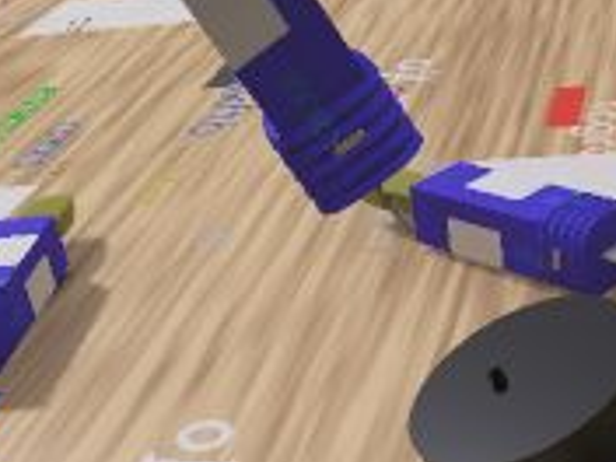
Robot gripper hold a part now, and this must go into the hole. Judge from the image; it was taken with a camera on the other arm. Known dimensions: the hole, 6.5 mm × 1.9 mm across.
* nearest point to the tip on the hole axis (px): [398, 214]
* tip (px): [404, 224]
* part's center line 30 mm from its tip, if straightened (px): [275, 9]
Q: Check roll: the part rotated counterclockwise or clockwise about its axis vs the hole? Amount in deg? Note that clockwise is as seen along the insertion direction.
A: Unclear from this view: probably between 5° clockwise and 31° counterclockwise. A closer look or another angle would help.
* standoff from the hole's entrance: 29 mm
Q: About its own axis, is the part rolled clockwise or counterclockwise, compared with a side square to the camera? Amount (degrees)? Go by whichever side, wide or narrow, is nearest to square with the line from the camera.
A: Can't tell exactly from this view: probably between 28° clockwise and 8° counterclockwise. A closer look or another angle would help.
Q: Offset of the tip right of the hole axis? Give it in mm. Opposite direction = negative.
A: 0
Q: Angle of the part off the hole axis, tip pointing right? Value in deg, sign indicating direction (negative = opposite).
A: 3
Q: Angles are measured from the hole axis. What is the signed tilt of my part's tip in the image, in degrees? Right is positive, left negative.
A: 3°
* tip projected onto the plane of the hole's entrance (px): [505, 392]
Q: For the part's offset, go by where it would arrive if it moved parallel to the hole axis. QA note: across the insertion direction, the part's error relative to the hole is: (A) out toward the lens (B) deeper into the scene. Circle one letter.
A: A
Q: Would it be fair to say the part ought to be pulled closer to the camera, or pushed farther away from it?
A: pushed
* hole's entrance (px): [498, 380]
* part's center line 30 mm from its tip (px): [263, 19]
